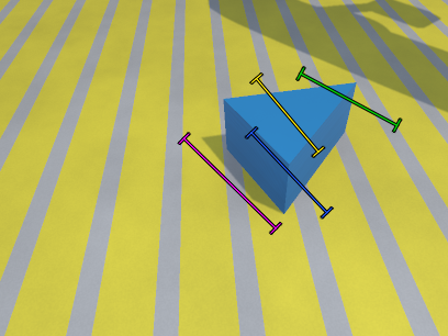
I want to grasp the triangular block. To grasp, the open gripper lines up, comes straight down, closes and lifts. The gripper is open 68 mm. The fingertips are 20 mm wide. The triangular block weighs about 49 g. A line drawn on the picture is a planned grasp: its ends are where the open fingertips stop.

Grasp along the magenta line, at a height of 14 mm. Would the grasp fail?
Yes
